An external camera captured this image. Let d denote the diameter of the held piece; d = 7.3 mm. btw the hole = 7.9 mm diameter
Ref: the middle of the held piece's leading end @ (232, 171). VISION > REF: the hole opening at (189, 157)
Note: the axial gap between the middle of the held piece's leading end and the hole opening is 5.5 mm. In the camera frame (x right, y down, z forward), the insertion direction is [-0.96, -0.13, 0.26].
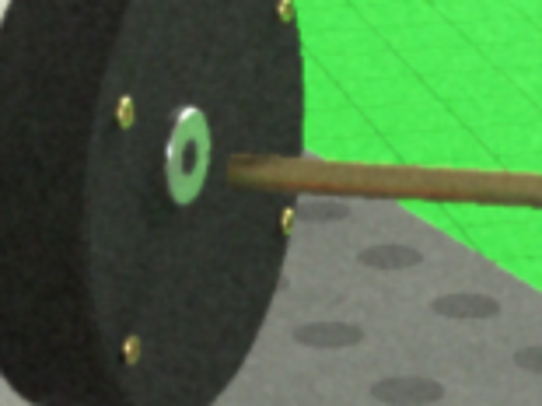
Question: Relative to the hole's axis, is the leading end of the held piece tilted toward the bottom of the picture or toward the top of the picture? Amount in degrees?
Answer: down, 4 degrees

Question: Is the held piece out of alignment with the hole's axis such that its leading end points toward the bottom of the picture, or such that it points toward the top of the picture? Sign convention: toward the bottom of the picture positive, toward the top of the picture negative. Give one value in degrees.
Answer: 4

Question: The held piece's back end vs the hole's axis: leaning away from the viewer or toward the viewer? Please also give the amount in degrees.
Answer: away, 3 degrees

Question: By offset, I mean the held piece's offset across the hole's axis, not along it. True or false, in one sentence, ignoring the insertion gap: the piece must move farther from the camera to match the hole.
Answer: False, it must not move farther from the camera.

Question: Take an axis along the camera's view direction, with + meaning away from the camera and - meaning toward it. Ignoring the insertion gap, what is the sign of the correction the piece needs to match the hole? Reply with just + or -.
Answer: -

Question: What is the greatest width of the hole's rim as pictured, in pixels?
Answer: 40 px

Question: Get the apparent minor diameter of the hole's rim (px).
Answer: 16 px

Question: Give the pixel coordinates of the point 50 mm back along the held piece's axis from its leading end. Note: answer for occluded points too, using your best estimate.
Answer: (473, 186)

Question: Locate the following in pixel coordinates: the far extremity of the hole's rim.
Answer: (197, 158)

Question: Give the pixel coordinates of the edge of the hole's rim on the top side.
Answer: (192, 137)

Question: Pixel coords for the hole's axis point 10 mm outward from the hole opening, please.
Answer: (236, 163)

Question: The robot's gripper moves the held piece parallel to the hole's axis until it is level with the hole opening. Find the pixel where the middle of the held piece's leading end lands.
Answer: (207, 168)
